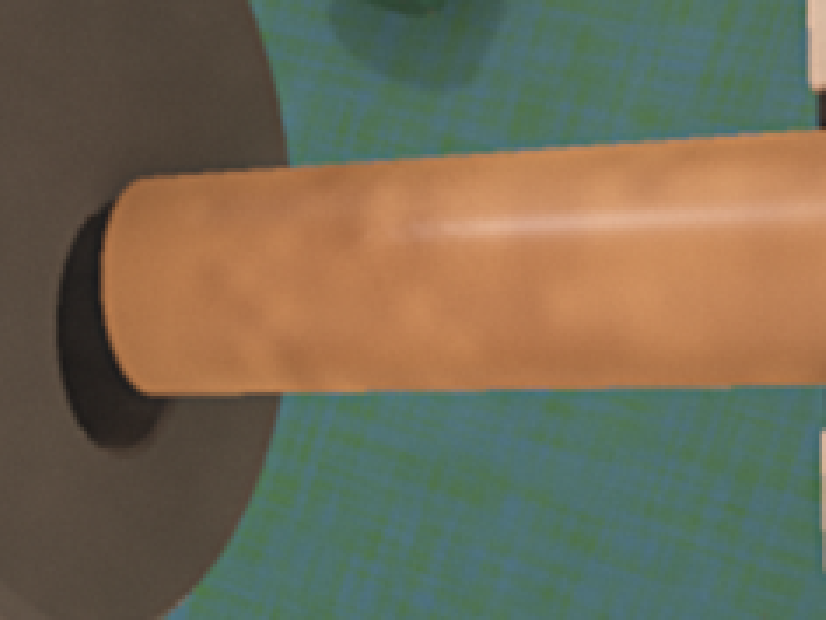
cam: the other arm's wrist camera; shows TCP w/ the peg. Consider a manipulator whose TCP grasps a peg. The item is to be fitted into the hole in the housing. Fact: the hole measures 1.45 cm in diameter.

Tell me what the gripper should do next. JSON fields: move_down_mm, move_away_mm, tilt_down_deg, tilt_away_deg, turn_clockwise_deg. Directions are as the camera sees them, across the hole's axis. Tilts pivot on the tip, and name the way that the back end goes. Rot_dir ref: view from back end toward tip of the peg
{"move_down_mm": 2.5, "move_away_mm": -2.0, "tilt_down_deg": 1, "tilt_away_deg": -3, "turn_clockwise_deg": 0}

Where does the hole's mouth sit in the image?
[126, 329]

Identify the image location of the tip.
[153, 286]

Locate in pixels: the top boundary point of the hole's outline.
[124, 206]

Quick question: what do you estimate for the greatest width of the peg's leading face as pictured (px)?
215

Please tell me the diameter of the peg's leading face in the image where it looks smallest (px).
95

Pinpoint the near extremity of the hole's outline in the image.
[60, 331]

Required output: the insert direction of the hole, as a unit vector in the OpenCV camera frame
[-0.89, -0.03, 0.46]

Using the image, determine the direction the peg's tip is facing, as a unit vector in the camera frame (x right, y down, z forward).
[-0.91, -0.01, 0.41]

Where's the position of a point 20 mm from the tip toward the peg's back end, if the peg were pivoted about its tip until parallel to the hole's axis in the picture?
[470, 280]

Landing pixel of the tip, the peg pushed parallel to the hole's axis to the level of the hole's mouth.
[142, 287]

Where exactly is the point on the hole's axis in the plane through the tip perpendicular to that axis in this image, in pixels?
[137, 329]
